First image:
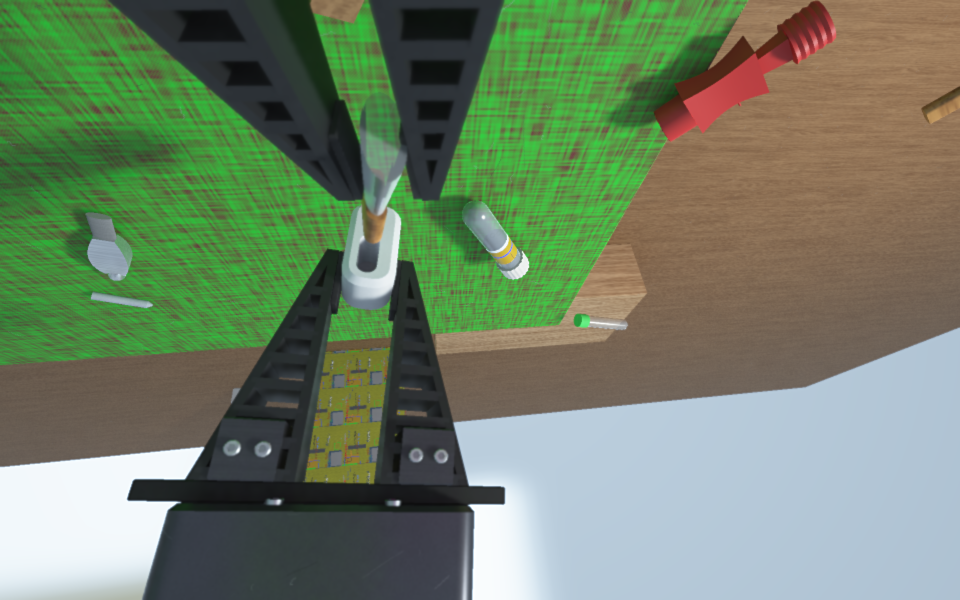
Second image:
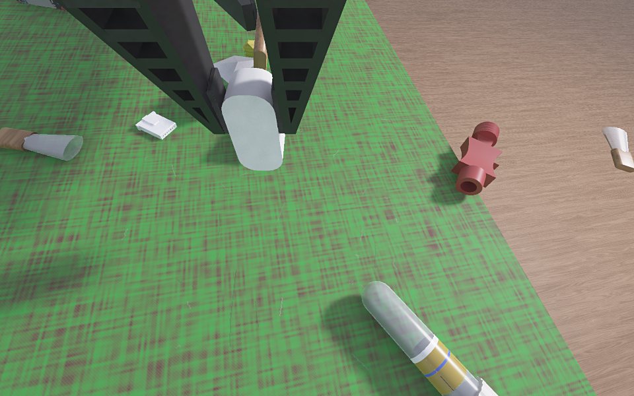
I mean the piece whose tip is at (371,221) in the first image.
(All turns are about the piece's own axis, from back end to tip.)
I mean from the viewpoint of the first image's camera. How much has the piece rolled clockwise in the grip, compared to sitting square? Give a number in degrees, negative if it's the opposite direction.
-7
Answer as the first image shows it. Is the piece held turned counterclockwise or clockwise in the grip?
Counterclockwise
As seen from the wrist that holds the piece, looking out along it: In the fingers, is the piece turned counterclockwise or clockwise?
Counterclockwise
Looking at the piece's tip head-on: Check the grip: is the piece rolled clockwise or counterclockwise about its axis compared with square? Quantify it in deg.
Clockwise, 7°
